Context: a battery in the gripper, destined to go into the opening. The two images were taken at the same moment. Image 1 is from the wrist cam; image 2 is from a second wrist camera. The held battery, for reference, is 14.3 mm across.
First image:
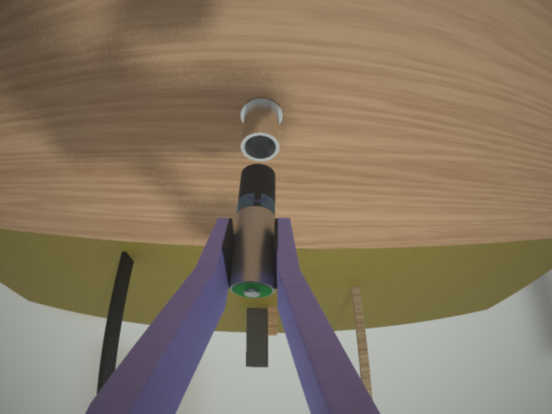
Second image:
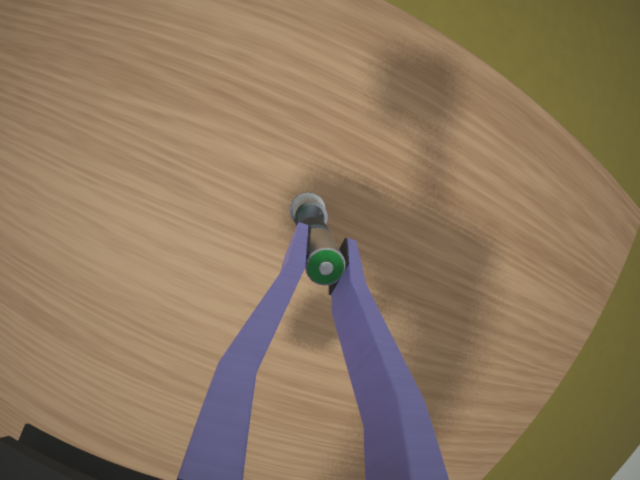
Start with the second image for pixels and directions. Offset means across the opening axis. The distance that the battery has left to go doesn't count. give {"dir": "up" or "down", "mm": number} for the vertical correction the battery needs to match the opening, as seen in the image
{"dir": "up", "mm": 3}
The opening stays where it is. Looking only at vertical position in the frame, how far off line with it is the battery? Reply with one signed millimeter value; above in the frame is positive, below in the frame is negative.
-3 mm
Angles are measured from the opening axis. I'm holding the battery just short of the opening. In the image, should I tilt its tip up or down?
Down
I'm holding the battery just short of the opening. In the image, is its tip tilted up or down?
Up
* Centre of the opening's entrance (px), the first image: (260, 147)
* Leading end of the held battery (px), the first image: (258, 175)
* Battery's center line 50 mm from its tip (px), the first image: (252, 291)
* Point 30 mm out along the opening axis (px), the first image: (258, 198)
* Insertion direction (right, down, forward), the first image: [-0.02, -0.80, 0.60]
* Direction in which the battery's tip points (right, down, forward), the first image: [-0.01, -0.78, 0.63]
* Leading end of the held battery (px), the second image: (312, 230)
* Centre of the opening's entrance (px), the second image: (311, 217)
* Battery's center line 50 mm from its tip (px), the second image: (325, 267)
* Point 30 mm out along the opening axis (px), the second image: (316, 230)
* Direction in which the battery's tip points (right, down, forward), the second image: [-0.13, -0.26, 0.96]
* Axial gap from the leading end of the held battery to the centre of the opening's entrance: 20 mm
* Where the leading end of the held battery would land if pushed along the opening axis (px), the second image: (309, 222)
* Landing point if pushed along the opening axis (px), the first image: (259, 143)
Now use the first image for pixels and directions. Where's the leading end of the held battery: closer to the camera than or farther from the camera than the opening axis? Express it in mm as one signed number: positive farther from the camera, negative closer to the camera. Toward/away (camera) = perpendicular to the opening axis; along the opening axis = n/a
-3
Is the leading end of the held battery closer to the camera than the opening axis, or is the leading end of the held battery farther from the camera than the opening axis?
Closer
